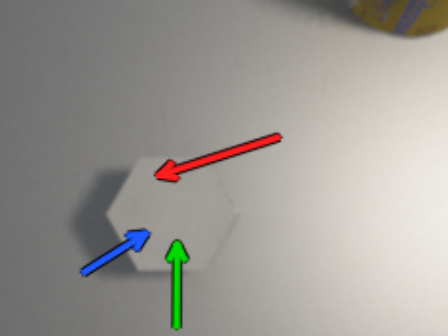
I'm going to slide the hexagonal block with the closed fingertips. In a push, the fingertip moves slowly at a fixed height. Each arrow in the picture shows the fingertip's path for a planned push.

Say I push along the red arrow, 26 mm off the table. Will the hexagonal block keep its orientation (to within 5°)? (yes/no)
no

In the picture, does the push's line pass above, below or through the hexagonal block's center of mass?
Above it

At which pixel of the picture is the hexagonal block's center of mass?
(178, 215)

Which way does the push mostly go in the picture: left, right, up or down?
left

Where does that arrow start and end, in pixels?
From (278, 137) to (159, 175)
